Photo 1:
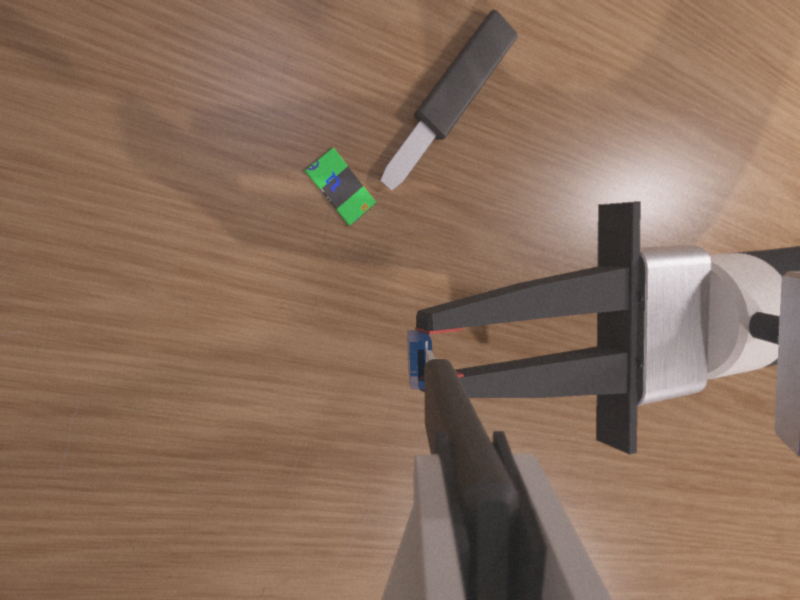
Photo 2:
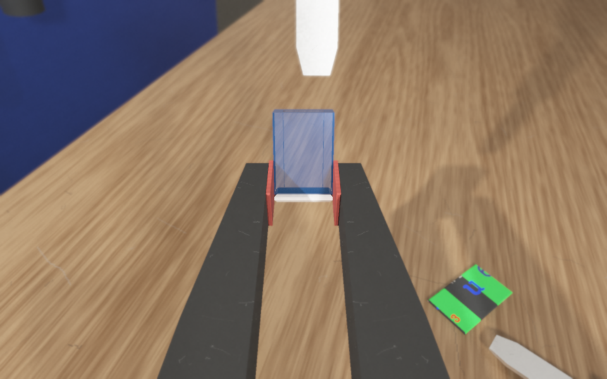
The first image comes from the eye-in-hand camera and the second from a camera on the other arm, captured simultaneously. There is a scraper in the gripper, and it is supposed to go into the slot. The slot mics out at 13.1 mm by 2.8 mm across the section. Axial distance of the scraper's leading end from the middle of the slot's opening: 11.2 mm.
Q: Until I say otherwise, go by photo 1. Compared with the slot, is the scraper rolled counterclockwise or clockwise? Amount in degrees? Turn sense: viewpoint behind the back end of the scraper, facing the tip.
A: Clockwise, 1°
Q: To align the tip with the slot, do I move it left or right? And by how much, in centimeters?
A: Left, 0.2 cm
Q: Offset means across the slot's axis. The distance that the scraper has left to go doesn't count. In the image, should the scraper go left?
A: Yes
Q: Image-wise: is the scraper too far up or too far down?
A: Too far up
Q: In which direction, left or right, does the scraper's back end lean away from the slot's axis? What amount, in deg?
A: 0°
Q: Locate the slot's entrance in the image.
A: (421, 365)
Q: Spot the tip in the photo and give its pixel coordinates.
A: (427, 361)
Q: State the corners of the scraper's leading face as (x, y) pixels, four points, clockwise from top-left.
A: (426, 351), (428, 351), (428, 372), (426, 372)
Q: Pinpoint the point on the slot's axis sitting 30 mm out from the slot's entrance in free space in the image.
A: (426, 385)
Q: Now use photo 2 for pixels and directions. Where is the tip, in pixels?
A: (316, 74)
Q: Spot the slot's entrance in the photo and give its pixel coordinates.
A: (303, 110)
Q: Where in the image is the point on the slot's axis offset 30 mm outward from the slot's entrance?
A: (303, 9)
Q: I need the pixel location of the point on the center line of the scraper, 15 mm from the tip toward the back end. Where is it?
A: (317, 22)
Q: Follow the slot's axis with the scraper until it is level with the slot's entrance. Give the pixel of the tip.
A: (316, 111)
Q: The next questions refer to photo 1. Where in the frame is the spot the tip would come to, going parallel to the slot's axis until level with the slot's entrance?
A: (425, 355)
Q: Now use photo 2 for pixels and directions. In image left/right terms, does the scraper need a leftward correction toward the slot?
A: Yes
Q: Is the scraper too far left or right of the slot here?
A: right
